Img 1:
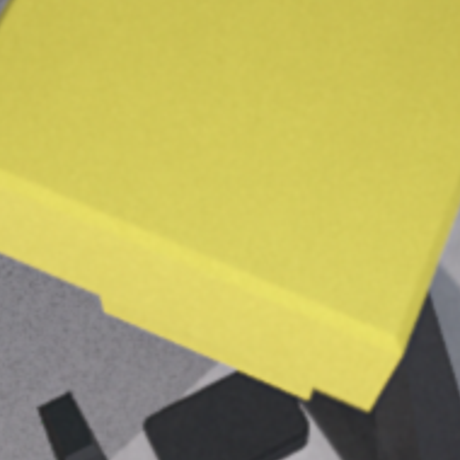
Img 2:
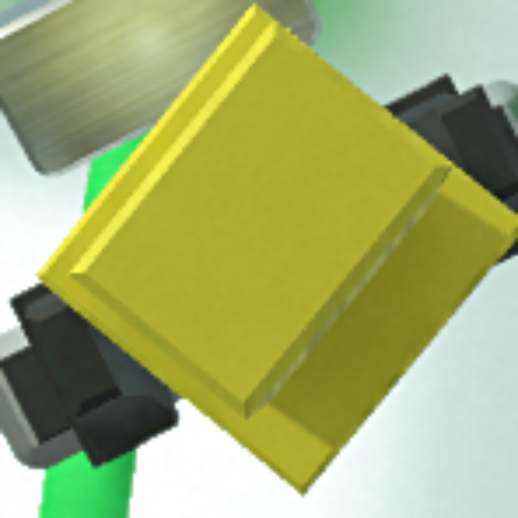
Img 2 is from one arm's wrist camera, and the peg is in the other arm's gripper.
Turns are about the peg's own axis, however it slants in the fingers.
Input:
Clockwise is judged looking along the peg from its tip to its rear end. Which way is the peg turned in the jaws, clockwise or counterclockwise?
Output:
Counterclockwise
